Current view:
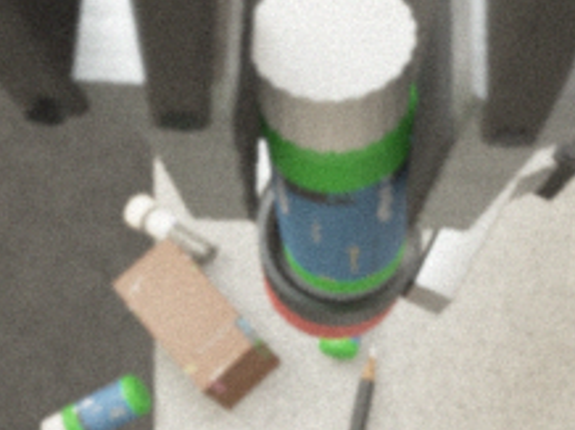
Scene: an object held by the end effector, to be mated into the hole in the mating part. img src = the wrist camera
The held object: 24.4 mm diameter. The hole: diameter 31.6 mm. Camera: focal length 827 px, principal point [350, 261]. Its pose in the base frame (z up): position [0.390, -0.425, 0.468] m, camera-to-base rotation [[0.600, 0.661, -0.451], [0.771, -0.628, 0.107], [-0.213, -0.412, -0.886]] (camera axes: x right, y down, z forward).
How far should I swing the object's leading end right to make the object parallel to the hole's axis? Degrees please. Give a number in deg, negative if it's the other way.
-7

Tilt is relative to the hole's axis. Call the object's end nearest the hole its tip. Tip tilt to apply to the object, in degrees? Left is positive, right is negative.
+7°

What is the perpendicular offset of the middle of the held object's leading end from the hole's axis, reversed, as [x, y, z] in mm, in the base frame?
[-7.5, 6.6, 1.6]

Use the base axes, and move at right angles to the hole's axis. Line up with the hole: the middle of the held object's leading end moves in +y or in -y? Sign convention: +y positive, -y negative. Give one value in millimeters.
+7

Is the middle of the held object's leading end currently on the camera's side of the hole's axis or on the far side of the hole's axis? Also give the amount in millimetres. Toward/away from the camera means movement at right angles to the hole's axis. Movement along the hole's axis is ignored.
Camera's side, 10 mm

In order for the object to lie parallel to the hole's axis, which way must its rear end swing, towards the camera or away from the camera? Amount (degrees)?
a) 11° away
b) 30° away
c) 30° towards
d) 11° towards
d

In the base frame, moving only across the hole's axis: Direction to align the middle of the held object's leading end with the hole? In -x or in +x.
-x
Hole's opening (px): [340, 231]
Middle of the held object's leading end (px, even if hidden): [345, 243]
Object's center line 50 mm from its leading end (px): [334, 83]
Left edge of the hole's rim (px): [274, 218]
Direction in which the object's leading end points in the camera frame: [0.03, 0.46, 0.89]
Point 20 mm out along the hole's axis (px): [345, 203]
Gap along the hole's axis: 25 mm
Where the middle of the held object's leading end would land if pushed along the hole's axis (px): [339, 273]
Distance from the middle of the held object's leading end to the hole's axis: 10 mm
